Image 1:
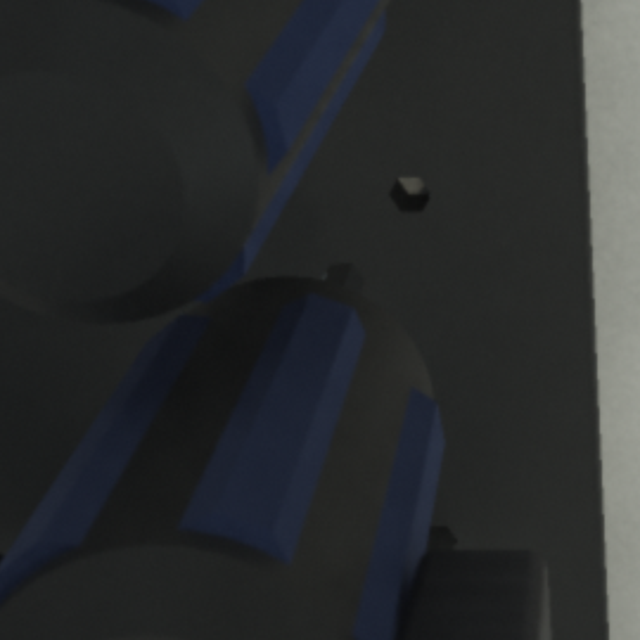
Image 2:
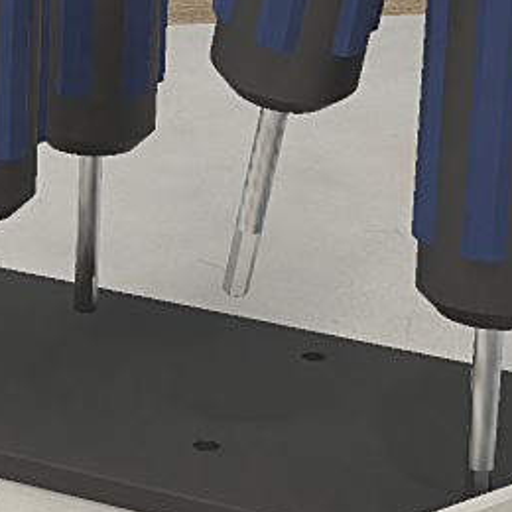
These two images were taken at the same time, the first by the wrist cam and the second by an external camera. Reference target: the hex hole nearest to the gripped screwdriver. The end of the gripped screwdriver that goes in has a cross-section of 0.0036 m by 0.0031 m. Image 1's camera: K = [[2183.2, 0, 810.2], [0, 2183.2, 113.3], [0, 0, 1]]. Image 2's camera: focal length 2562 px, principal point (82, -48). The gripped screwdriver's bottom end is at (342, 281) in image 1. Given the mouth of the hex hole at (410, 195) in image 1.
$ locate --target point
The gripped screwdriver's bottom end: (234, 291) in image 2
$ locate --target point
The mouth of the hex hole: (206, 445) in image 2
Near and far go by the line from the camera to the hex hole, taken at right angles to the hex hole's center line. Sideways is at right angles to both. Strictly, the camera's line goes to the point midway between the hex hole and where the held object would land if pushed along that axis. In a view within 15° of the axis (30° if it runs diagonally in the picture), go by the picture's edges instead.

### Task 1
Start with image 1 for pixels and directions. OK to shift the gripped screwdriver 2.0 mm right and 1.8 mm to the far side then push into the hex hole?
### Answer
No. Tilt the gripped screwdriver's back end 14 deg to the far side, pivoting on its leading end. Then make that move, and guide it straight in.
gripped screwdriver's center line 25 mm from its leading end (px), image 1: (305, 375)
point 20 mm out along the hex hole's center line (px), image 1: (362, 298)
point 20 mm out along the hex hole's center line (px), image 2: (213, 303)
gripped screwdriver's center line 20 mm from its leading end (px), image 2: (263, 160)
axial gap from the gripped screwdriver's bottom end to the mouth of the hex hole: 21.9 mm
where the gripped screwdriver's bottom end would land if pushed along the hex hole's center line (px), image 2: (227, 447)
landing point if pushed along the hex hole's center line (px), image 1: (396, 169)

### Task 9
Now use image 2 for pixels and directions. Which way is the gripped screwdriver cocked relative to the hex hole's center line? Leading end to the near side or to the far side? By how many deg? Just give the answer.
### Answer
12 deg to the far side
